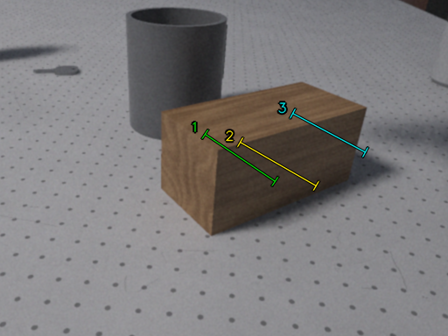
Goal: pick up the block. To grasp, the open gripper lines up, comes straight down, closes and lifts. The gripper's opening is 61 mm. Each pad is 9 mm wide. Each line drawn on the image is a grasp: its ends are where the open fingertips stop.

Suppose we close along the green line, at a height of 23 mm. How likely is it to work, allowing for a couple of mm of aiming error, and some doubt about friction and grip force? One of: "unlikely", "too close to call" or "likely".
likely
